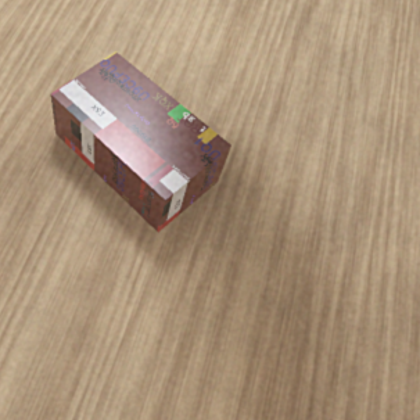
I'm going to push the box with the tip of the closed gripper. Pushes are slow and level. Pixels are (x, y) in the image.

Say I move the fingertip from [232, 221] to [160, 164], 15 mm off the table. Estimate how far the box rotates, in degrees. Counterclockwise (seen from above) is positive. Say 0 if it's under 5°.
0
